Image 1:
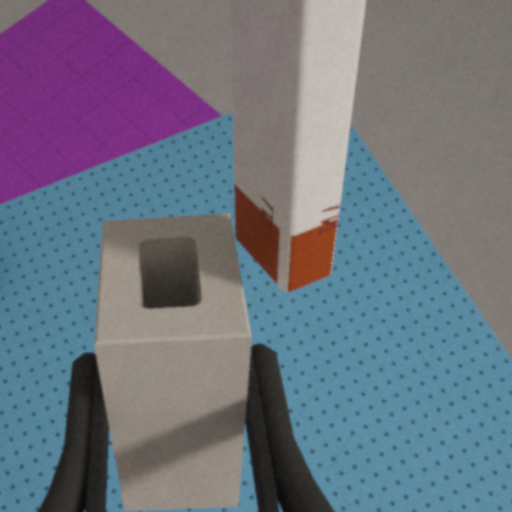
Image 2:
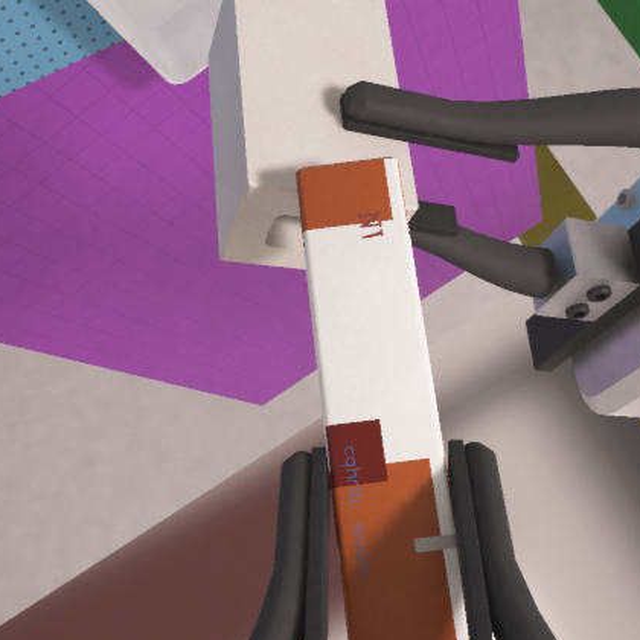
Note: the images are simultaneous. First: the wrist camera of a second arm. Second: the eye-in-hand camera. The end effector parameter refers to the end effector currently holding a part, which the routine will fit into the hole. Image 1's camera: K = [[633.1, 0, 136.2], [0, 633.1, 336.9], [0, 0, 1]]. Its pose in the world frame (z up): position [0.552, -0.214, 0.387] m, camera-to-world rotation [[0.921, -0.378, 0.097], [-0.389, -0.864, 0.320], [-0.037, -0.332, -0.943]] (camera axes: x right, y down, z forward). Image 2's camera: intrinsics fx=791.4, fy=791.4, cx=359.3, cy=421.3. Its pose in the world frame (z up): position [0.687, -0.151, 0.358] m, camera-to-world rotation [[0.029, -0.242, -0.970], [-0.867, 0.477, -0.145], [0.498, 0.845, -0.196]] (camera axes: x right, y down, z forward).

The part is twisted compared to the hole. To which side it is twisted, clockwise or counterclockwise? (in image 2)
Counterclockwise
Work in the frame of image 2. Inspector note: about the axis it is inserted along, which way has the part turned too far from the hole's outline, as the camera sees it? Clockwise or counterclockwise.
counterclockwise
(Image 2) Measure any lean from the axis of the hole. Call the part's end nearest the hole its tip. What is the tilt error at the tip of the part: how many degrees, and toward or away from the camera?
4° toward the camera
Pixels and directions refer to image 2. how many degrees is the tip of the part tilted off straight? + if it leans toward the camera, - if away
+4°
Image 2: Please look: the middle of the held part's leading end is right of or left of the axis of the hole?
Right
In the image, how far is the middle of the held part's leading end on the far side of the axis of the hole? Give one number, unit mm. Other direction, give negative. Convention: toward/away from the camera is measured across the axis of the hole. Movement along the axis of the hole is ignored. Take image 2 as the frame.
-15.2
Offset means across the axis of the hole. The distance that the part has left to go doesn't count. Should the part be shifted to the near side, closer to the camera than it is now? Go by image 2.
No
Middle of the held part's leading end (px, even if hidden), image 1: (281, 258)
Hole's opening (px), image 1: (168, 270)
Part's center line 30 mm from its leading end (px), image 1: (290, 51)
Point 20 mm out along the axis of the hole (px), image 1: (162, 145)
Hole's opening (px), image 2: (316, 236)
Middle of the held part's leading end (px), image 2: (346, 174)
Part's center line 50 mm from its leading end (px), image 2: (392, 514)
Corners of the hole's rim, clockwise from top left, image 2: (276, 213), (370, 226), (351, 256), (262, 245)
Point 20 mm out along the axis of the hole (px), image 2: (328, 346)
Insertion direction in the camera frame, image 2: [-0.11, -0.93, 0.35]
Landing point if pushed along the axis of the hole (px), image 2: (346, 171)
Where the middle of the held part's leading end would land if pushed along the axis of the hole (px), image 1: (280, 261)
